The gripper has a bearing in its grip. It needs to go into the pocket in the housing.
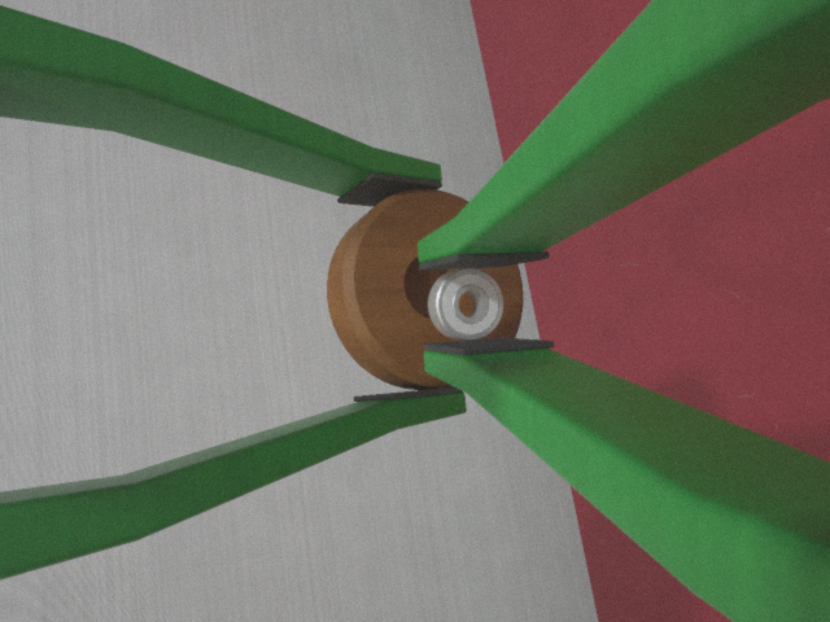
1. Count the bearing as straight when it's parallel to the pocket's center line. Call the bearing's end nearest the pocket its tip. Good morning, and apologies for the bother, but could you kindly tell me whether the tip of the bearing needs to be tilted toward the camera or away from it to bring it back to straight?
Toward

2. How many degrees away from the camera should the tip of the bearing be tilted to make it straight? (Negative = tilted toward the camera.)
-9.0°

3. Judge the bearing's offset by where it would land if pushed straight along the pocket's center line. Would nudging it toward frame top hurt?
No

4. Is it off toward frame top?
No

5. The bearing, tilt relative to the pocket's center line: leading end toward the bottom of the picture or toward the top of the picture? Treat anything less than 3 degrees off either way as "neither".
up

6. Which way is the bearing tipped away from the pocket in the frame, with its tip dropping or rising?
rising
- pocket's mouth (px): (434, 285)
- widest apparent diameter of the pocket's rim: 68 px
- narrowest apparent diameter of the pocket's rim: 59 px
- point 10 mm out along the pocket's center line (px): (453, 278)
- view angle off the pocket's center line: 29.7 degrees
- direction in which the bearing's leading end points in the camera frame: [-0.30, 0.02, 0.95]
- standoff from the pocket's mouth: 12.5 mm
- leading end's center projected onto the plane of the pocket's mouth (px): (437, 312)
